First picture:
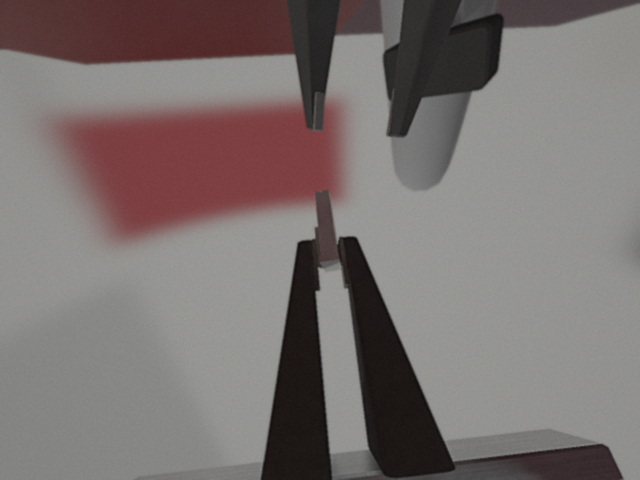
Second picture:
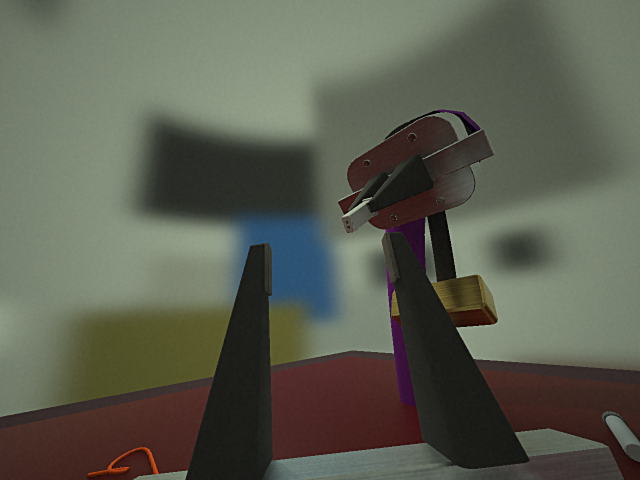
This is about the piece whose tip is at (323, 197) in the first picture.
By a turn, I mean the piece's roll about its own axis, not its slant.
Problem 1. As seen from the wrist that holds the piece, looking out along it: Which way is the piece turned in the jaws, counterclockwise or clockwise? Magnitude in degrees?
10 degrees counterclockwise
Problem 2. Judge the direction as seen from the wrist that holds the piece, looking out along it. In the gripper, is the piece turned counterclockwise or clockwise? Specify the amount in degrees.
10 degrees counterclockwise
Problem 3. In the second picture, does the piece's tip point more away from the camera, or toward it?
toward
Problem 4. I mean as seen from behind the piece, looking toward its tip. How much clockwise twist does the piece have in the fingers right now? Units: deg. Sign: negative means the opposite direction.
-10
